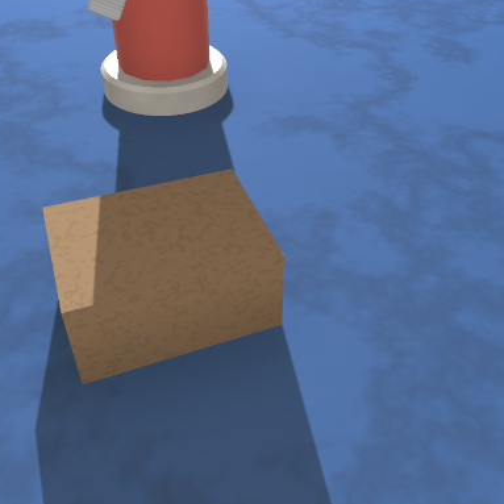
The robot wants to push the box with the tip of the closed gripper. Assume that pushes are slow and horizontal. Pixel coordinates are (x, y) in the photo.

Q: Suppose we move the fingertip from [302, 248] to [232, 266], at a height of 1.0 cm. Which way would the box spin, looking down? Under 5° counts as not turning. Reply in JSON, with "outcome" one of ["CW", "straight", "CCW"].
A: {"outcome": "straight"}
